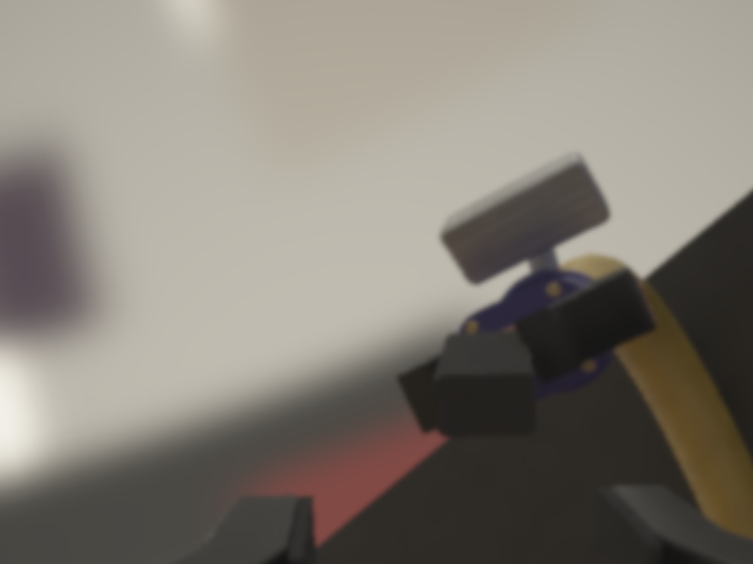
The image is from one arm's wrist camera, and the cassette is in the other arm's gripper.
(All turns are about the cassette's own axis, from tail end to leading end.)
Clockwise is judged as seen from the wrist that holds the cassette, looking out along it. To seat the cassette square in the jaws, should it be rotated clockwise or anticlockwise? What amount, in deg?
Clockwise, 25°
